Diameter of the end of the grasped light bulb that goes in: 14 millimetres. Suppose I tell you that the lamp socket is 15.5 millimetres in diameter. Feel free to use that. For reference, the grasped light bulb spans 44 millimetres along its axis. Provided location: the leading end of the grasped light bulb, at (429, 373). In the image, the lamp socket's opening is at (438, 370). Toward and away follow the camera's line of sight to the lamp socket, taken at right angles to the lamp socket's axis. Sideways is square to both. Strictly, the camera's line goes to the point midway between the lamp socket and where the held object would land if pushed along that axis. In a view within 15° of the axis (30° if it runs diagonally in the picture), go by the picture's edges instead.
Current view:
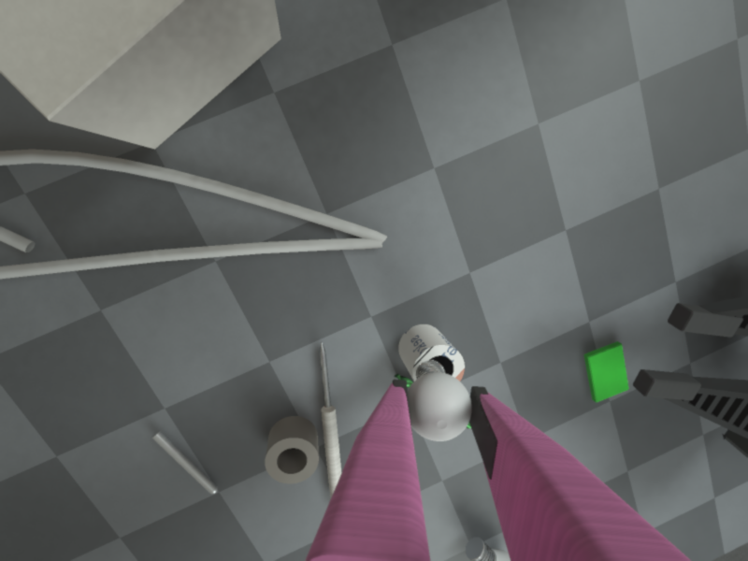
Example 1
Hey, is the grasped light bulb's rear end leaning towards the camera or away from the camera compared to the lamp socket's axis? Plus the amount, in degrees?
Towards, 7°

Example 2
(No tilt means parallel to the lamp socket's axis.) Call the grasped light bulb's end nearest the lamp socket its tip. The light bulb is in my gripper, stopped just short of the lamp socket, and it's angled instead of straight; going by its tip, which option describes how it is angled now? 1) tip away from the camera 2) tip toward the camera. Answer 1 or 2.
1

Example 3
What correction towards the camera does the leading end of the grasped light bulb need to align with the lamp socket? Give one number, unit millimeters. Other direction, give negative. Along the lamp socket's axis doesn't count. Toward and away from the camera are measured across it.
-2.9

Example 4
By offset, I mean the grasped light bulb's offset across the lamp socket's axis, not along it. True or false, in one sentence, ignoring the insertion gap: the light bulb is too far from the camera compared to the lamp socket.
False, it is not too far from the camera.

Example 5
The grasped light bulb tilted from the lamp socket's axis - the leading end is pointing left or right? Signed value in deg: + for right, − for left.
9

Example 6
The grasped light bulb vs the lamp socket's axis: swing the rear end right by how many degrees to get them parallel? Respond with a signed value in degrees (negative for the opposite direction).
9
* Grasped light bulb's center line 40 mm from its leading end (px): (440, 419)
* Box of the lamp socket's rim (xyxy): [423, 355, 454, 384]
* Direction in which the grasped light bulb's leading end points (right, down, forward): [0.03, -0.23, 0.97]
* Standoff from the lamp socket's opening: 2.3 mm
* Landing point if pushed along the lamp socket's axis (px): (428, 370)
